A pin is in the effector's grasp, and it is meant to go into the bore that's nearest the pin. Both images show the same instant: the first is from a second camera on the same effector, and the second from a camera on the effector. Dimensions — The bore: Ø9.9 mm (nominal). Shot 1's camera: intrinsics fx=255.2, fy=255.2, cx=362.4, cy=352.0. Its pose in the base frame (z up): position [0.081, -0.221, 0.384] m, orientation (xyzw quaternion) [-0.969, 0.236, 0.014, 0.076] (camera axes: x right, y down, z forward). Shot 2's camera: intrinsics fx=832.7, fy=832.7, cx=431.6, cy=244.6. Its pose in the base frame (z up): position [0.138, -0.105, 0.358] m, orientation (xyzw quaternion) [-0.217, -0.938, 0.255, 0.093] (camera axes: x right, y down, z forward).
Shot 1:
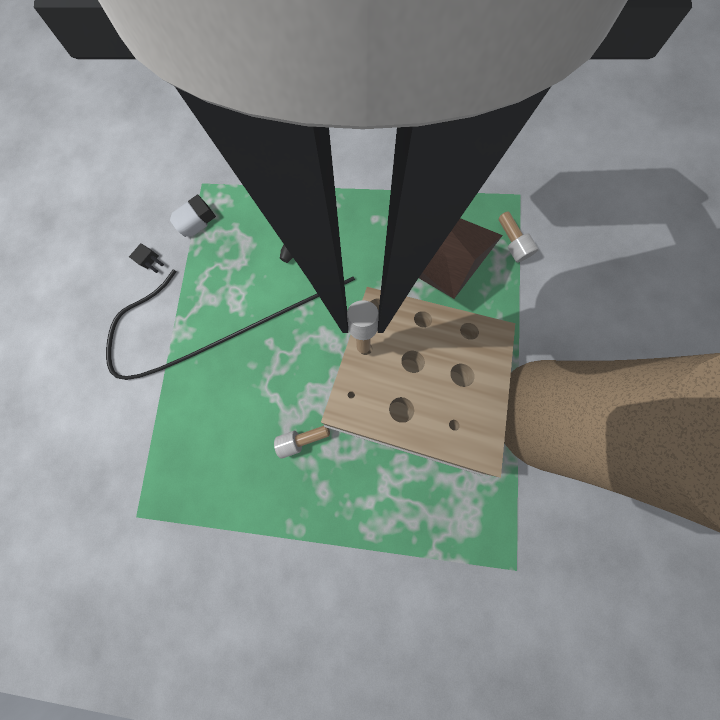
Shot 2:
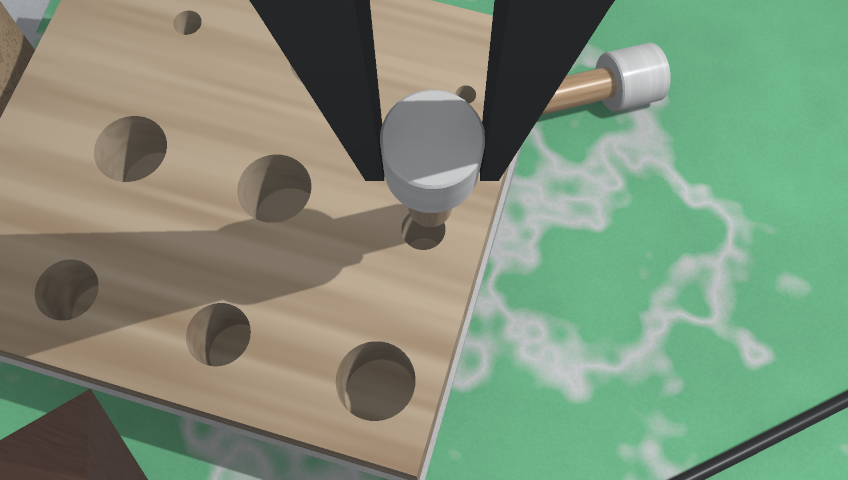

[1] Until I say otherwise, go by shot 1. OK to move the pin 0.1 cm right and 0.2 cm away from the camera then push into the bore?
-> Not yet. Swing the pin's rear end 6° towards the camera, pivoting on its leading end. Then make that move, and push it straight in.
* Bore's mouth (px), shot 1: (365, 348)
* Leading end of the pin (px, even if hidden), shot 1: (363, 347)
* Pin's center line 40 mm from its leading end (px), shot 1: (362, 315)
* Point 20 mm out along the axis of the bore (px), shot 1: (365, 337)
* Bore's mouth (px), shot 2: (423, 229)
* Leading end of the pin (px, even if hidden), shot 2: (430, 207)
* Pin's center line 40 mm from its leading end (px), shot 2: (432, 142)
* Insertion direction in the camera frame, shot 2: [0.00, 0.33, 0.95]
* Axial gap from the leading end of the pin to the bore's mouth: 0.7 cm
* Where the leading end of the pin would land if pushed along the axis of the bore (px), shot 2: (430, 219)
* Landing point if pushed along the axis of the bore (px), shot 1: (363, 351)
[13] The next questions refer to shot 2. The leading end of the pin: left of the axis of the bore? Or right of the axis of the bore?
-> Right
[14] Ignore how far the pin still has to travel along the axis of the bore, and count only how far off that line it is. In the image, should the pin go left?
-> Yes
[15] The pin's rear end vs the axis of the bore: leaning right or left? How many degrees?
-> Right, 1°
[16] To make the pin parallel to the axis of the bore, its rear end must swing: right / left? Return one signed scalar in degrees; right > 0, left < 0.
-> -1
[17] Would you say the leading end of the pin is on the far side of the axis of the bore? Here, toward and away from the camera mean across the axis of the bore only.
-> Yes
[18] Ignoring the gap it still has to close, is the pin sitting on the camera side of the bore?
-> No
